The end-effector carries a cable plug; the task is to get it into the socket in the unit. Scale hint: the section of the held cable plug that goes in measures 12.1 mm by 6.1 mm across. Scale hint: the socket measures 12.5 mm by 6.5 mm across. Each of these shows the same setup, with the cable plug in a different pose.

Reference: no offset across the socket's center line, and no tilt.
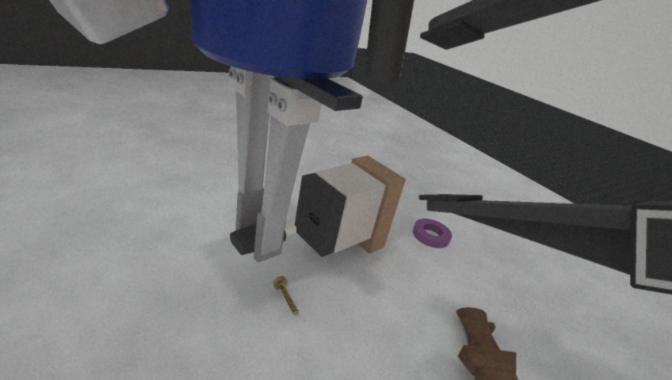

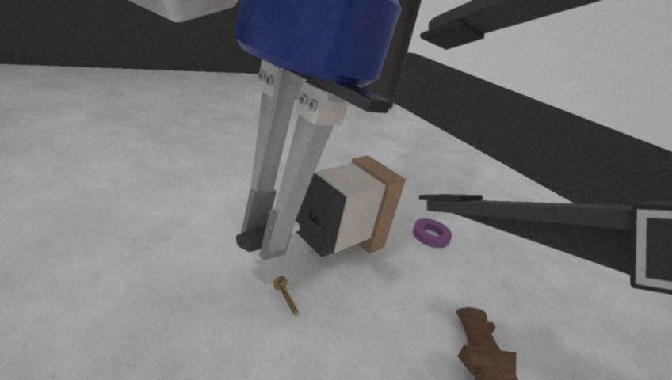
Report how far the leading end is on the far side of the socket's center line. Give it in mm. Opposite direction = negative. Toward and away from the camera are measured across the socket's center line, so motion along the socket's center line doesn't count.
+4

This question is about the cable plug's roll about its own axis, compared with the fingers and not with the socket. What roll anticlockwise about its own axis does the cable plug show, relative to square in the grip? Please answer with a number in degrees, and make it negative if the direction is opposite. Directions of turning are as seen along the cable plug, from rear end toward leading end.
+19

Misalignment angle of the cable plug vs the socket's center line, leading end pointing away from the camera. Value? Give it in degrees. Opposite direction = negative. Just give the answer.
+5

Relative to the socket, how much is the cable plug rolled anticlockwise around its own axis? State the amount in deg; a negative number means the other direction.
+19

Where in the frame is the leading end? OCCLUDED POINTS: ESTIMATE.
(294, 225)

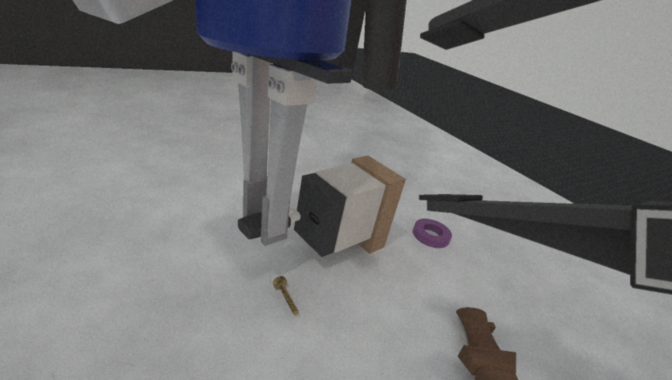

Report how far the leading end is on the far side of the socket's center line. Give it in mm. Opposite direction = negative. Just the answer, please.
+7

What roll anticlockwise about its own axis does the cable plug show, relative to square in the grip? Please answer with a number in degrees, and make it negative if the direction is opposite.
-1

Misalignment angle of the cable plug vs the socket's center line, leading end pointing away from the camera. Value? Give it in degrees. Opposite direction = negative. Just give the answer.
0

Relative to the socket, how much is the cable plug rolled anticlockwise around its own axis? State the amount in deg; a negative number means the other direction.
+3

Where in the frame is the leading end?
(295, 213)

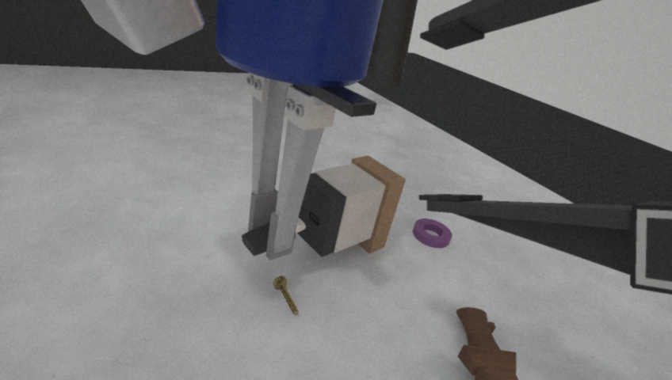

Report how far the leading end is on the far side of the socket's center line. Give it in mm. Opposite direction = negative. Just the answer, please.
+3

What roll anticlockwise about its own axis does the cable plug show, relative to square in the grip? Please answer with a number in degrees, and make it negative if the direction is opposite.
0

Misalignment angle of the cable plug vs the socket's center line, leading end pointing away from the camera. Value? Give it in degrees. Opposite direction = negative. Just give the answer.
-5

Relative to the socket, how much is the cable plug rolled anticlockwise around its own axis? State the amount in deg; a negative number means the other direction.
0

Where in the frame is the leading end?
(300, 222)

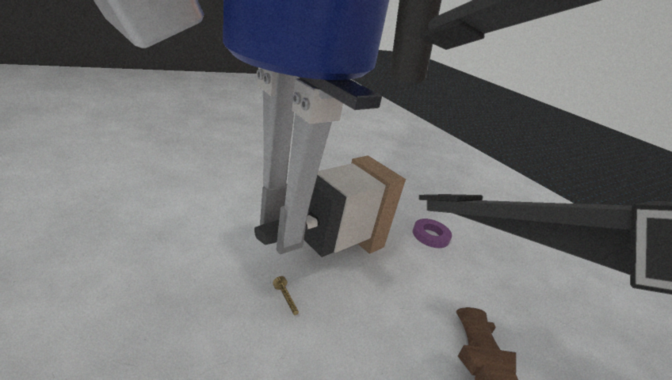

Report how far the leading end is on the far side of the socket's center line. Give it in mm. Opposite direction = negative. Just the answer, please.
-1

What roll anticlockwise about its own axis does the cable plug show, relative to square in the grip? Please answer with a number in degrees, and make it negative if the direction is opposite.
+17

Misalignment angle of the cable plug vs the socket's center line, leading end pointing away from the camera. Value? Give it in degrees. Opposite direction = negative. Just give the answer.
-4

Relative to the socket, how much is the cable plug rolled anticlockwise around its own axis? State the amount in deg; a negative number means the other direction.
+17

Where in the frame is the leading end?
(312, 220)

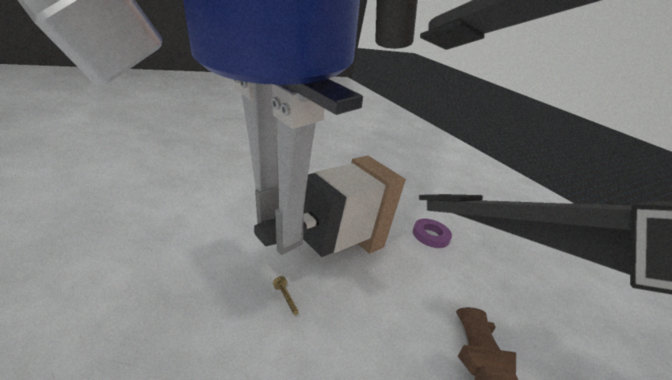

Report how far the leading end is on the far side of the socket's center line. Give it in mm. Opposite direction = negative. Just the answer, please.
0

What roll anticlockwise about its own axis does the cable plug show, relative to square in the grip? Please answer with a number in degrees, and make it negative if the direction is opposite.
0

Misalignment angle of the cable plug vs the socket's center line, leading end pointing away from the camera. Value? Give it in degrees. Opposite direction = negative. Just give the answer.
0

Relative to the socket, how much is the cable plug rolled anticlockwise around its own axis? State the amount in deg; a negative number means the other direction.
0

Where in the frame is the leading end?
(311, 219)

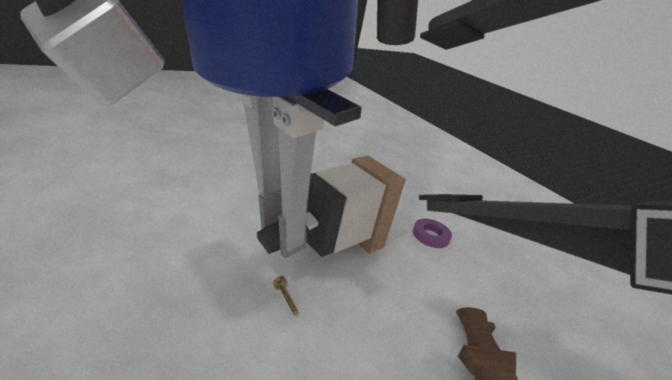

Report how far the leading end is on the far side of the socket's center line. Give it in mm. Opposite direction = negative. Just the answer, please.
0

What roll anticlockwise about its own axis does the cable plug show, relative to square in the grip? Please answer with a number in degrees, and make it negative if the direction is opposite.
-9

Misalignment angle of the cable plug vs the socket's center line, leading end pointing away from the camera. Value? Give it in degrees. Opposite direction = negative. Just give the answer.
-7

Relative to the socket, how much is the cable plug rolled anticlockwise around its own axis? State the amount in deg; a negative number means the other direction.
-9

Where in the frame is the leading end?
(313, 218)

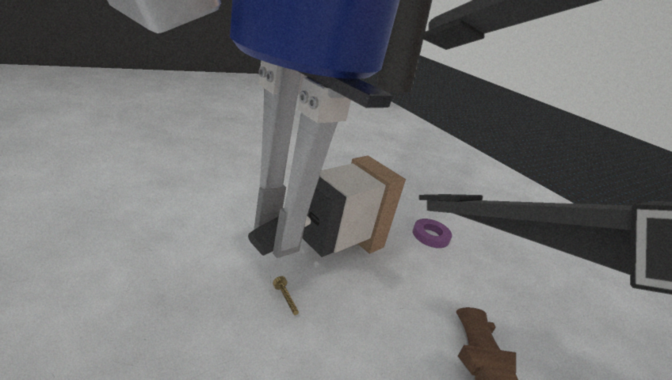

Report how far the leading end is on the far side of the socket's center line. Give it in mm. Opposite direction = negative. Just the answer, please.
-3

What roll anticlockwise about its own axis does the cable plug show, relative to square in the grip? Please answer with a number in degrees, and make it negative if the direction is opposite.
-12

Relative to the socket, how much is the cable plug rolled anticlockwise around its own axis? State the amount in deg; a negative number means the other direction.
-11

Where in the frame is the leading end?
(304, 217)
